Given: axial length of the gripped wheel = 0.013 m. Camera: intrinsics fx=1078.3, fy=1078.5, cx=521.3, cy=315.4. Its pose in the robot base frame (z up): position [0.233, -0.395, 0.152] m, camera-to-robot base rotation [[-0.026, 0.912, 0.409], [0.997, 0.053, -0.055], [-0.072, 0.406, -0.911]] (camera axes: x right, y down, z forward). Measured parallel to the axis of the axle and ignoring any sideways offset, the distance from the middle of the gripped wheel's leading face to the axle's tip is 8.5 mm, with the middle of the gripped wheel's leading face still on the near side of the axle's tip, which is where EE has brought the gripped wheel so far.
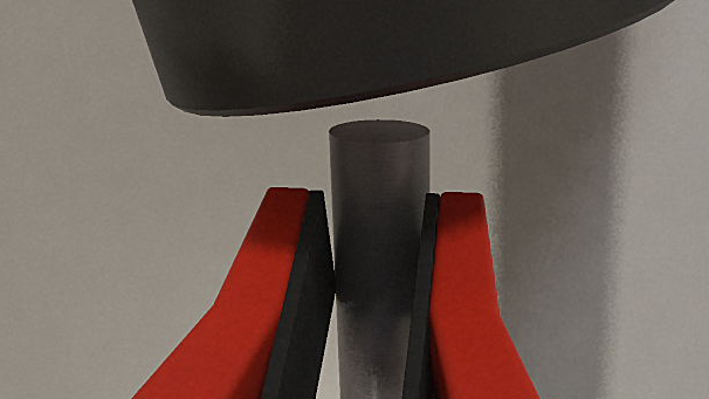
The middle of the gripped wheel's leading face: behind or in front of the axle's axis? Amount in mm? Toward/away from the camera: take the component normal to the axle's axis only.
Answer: 3.6 mm behind

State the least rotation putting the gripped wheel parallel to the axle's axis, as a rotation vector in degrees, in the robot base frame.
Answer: [0, -2, -13]

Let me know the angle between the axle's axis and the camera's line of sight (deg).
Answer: 77

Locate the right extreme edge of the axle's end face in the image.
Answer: (429, 130)

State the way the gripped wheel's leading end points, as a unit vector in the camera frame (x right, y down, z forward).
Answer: [0.21, 0.89, 0.40]

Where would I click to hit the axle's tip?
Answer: (379, 130)

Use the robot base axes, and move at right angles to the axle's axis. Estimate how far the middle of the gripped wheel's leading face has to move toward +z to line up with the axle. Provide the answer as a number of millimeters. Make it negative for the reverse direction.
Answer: +4.4

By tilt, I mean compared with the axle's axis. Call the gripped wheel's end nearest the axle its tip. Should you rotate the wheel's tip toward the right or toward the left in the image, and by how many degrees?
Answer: Toward the left, 13°

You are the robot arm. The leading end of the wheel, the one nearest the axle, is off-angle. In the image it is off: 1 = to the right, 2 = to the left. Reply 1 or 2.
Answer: 1

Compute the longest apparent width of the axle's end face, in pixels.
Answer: 101

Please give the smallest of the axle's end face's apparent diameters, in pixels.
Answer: 23

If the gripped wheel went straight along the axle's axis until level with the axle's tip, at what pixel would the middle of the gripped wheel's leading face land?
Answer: (430, 122)

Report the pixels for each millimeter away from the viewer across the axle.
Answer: 2.4

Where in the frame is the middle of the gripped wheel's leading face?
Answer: (429, 37)

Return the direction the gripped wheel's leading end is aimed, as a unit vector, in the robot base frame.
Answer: [0.97, 0.23, -0.01]

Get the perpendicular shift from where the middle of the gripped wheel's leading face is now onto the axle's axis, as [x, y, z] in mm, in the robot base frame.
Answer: [-0.1, -4.4, 4.4]

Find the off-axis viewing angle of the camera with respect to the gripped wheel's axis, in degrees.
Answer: 82

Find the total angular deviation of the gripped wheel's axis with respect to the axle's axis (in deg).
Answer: 13
